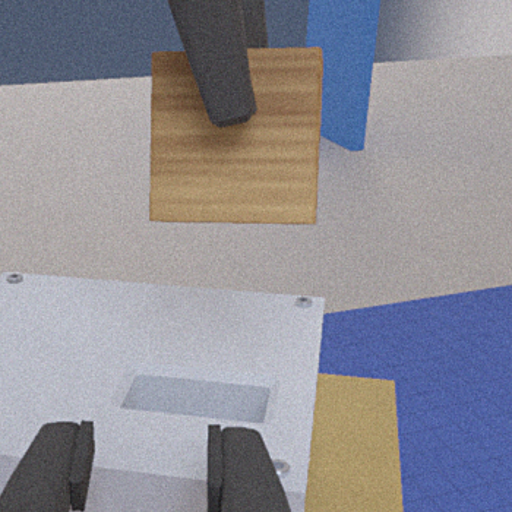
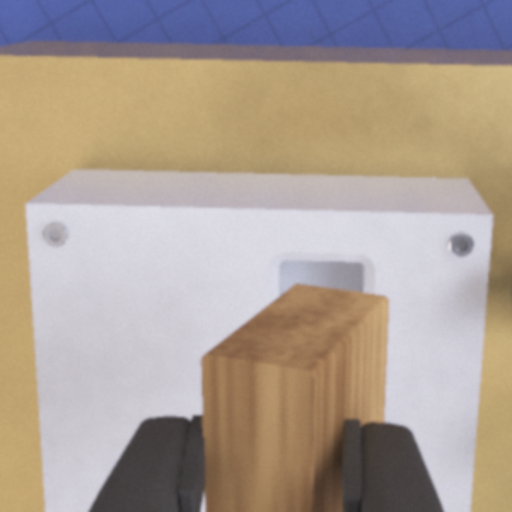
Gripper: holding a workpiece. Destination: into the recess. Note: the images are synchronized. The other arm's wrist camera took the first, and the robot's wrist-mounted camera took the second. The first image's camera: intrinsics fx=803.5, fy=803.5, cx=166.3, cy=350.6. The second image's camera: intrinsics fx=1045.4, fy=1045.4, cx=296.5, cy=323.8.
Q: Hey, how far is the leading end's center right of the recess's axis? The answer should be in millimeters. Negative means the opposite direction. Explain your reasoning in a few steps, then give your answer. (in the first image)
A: Leading end at [234, 222], recess at [196, 391]
Gap along the axis ≈ 40.6 mm
Pushed straight in, it lands at [228, 402]
Its miss has a component of 32.2 px right
Scale that way ≈ 4.58 px/mm
Offset = 32.2 / 4.58 = 7.0 mm
Answer: 7.0

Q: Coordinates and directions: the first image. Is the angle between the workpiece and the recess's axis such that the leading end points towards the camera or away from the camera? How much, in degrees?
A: towards, 20°

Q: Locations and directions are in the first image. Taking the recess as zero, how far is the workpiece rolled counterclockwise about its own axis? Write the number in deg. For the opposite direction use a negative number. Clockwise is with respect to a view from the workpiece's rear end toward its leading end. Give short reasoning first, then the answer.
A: Across its leading end, its midline runs from [157, 221] to [315, 224]
Matched to the recess, that would run from [157, 221] to [315, 224]
So it's rolled about 0°
Answer: 0

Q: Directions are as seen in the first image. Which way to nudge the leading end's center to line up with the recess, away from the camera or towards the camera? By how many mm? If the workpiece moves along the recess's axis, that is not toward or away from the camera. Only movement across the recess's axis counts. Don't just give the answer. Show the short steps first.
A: The first image: leading end at [234, 222], recess at [196, 391]
The second image: leading end at [338, 383], recess at [319, 342]
Let g be the gap along the axis, d the offset away from the first image's camera, and s the offset to the right in the first image
s ≈ 7.0 mm
In the first image it looks 32.3 mm out along the axis: 0.85 g + 0.52 d - 0.01 s = 32.3
In the second image it looks 3.1 mm across the axis (right is positive): -0.99 d - 0.16 s = 3.1
Solving: g = 40.7 mm, d = -4.3 mm
Answer: away, 4.3 mm
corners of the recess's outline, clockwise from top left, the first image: [136, 366], [271, 379], [263, 418], [118, 402]
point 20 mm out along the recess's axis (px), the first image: [197, 309]
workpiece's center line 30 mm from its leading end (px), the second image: [257, 472]
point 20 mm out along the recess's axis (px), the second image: [318, 380]
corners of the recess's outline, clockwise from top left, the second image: [278, 262], [365, 264], [359, 419], [276, 417]
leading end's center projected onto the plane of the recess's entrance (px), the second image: [337, 305]

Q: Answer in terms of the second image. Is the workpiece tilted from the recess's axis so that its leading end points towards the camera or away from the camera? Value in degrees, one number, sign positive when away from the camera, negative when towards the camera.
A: -3

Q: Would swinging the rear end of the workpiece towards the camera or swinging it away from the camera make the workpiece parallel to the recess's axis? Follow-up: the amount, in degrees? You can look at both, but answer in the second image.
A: towards, 3°

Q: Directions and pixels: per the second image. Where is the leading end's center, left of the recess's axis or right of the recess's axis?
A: right

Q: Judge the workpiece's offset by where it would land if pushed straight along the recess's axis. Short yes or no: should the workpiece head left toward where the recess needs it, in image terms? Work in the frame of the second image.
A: Yes

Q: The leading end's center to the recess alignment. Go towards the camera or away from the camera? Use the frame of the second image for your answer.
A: away

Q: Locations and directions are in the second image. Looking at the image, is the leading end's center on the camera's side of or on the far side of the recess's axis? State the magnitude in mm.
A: camera's side, 7.5 mm
